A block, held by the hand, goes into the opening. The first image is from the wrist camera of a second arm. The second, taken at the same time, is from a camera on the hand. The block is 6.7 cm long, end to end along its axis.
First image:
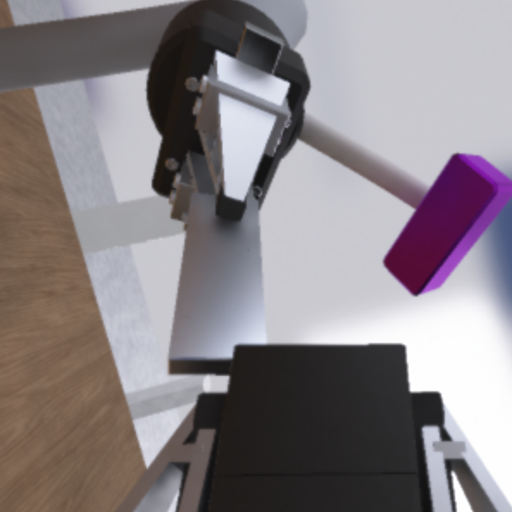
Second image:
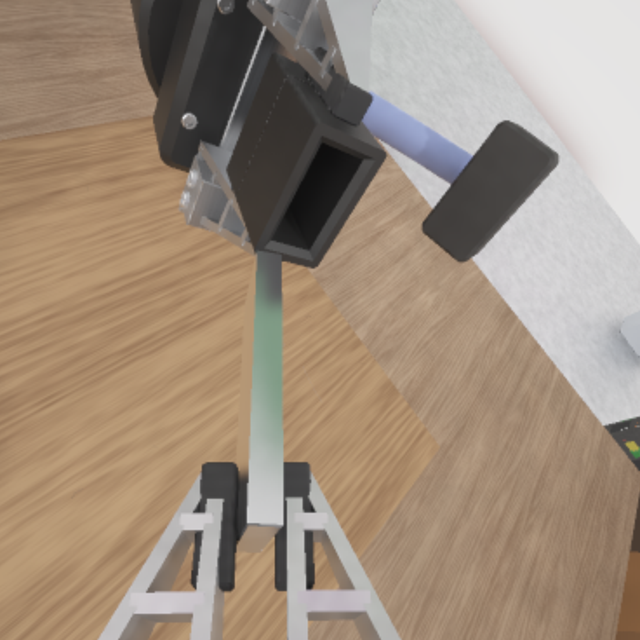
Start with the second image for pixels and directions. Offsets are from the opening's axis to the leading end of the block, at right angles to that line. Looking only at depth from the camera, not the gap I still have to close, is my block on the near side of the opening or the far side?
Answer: It's on the far side.

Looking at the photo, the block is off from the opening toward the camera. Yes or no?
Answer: No

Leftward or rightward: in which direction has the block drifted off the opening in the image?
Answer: Leftward

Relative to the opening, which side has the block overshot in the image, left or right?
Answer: Left

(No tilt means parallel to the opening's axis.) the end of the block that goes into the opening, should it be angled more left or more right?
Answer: left

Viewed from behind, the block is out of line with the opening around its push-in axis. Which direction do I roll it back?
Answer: Clockwise

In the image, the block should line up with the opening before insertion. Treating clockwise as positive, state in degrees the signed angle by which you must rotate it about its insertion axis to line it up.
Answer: +15°

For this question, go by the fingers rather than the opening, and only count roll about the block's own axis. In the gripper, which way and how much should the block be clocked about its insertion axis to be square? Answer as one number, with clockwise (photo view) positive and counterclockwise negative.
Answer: -12°
